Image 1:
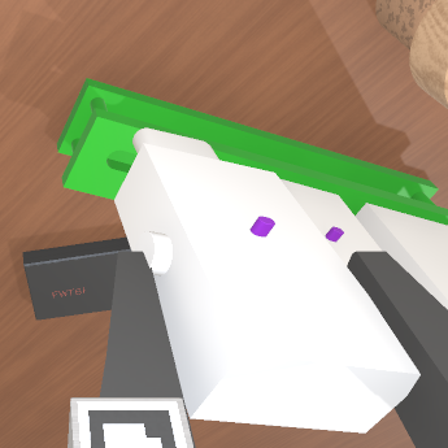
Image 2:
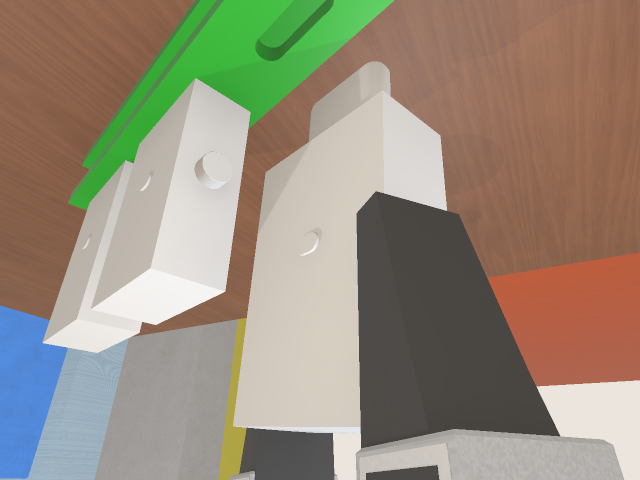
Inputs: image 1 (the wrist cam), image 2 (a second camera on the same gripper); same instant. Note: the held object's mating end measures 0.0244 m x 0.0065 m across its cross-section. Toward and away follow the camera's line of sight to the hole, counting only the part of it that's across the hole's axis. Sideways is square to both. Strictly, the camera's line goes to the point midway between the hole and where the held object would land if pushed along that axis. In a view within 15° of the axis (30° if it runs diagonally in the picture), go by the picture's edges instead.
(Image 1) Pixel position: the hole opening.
(144, 166)

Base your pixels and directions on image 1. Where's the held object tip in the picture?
(171, 143)

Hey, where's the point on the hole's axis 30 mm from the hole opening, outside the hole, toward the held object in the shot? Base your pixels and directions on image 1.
(168, 233)

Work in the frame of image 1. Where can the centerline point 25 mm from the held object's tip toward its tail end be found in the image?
(202, 201)

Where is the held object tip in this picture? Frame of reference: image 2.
(348, 91)

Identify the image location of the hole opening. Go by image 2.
(292, 25)

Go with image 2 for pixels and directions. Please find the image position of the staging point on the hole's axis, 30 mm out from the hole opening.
(284, 118)

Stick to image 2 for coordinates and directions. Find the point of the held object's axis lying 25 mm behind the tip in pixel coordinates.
(345, 176)

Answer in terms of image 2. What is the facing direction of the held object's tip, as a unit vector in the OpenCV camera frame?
[0.05, -0.90, 0.44]

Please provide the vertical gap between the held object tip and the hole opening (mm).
11.2 mm

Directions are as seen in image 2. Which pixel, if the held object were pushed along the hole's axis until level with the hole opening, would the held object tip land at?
(347, 60)

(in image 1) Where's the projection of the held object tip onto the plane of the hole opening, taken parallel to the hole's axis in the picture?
(161, 122)

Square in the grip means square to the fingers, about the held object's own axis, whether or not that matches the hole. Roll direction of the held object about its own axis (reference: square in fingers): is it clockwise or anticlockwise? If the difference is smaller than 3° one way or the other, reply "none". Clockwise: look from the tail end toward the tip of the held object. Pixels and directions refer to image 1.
Clockwise

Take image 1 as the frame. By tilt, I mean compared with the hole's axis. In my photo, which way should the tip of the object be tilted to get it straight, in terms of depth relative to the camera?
Away from the camera

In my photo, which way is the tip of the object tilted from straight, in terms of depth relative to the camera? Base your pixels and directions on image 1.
Toward the camera

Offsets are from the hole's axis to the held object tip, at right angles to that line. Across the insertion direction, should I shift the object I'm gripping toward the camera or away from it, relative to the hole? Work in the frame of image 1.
I should shift it away from the camera.

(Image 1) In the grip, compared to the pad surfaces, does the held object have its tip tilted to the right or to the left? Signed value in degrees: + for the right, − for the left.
-6

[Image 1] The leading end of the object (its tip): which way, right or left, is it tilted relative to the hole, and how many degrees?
Left, 3°
